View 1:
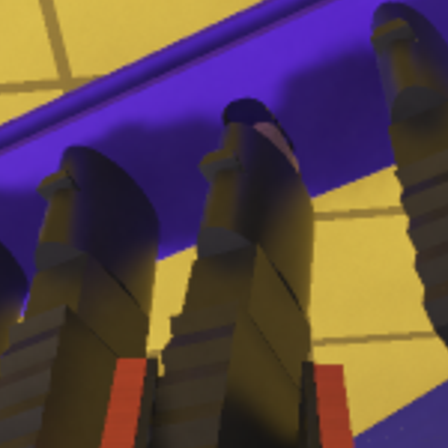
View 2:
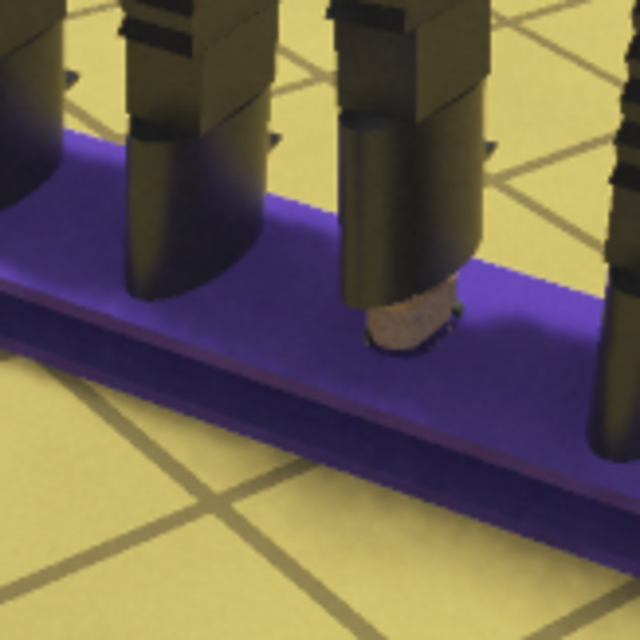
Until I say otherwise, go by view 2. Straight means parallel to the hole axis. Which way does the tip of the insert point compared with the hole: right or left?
Right
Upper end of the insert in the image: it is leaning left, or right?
left
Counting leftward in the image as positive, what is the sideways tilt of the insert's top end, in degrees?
4°
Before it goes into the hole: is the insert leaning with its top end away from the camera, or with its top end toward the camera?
away
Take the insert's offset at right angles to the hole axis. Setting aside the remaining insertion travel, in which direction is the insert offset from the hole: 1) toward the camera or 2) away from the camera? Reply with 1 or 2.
1
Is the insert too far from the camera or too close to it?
Too close to the camera, by 3.6 mm.
